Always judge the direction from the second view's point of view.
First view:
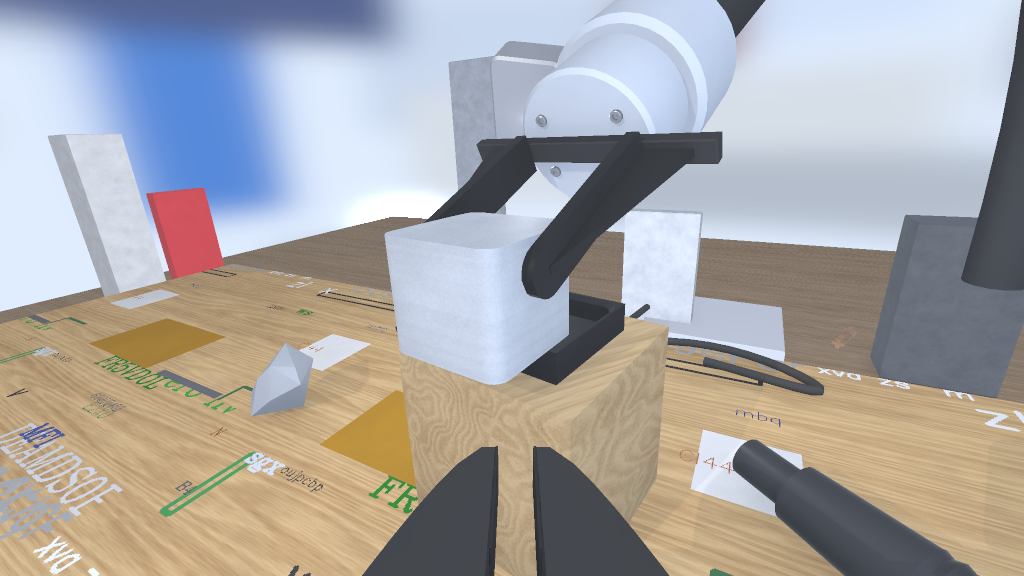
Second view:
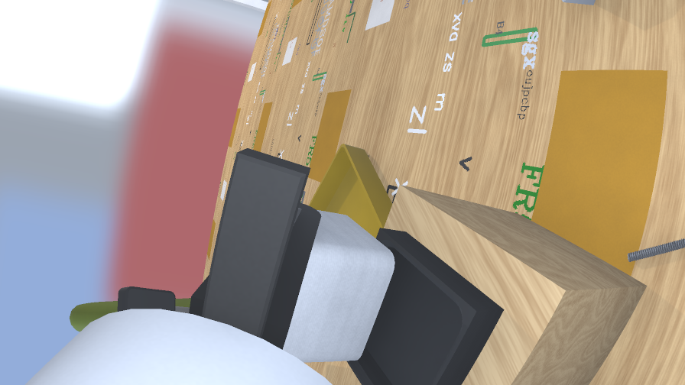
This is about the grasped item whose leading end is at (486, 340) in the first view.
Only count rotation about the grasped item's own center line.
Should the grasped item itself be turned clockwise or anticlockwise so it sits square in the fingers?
clockwise

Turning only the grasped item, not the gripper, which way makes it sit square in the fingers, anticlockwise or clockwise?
clockwise
